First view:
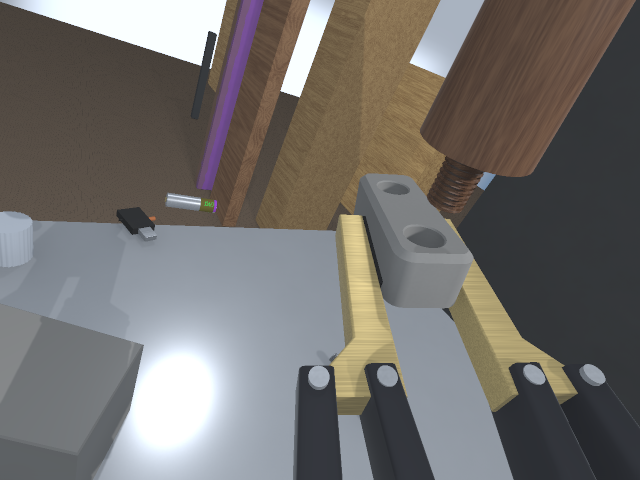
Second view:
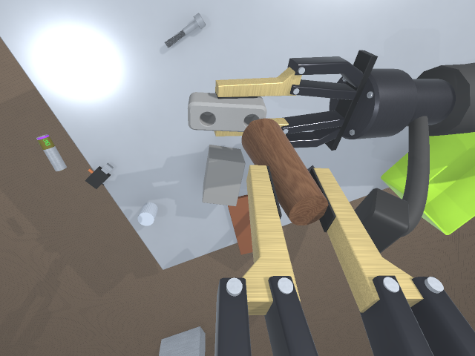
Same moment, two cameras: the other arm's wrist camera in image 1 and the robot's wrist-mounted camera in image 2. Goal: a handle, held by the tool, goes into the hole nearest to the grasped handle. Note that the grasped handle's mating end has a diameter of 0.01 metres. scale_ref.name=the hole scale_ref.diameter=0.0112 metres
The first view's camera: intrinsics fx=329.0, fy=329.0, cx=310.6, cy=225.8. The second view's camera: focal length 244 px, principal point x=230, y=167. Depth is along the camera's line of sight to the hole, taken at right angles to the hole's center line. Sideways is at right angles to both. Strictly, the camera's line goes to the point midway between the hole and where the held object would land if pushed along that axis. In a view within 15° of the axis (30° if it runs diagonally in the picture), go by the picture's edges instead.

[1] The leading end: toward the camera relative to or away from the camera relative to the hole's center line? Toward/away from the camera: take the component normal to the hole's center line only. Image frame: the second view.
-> toward

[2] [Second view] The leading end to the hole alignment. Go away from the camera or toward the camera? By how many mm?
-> away, 2 mm

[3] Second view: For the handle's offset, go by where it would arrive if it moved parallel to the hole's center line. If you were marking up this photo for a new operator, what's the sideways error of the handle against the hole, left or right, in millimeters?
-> Right, 1 mm

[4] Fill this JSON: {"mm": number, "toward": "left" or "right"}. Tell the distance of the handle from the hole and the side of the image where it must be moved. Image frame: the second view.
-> {"mm": 1, "toward": "left"}

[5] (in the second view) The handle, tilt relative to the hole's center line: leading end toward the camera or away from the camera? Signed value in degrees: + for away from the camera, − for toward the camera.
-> 2.6

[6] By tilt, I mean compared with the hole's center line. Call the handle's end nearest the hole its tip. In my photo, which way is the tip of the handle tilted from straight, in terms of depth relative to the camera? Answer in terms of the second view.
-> Away from the camera

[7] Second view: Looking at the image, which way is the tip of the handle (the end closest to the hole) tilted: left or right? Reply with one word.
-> left
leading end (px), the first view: x=444, y=202
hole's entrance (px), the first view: x=424, y=235
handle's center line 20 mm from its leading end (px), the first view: x=482, y=132
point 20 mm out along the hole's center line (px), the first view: x=445, y=169
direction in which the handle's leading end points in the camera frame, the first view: [-0.19, 0.76, 0.62]
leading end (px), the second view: x=254, y=126
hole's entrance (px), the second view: x=251, y=121
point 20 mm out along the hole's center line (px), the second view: x=255, y=136
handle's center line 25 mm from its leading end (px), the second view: x=266, y=144
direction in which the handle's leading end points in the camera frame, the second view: [-0.20, -0.57, 0.80]
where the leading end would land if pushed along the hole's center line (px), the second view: x=252, y=118
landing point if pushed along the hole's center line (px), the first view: x=432, y=236
